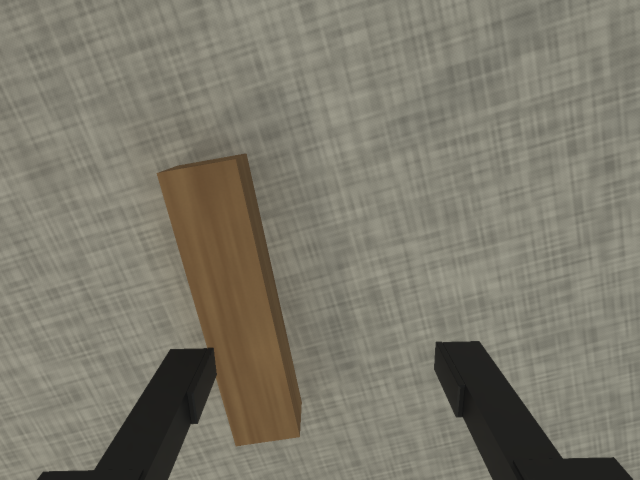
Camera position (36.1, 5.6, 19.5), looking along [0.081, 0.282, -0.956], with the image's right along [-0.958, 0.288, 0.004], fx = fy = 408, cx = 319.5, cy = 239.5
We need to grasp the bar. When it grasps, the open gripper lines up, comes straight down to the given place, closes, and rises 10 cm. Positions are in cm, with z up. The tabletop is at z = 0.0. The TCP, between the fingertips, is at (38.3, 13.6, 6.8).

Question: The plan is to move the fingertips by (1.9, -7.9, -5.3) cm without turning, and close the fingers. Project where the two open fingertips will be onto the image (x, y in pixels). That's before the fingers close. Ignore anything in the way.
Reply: (137, 147) and (319, 142)

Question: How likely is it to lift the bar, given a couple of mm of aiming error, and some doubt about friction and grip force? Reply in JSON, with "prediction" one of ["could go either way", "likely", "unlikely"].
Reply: {"prediction": "unlikely"}

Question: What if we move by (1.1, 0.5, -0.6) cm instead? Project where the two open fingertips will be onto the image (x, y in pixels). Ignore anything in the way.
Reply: (195, 370) and (403, 365)

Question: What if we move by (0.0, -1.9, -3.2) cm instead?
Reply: (217, 278) and (403, 273)
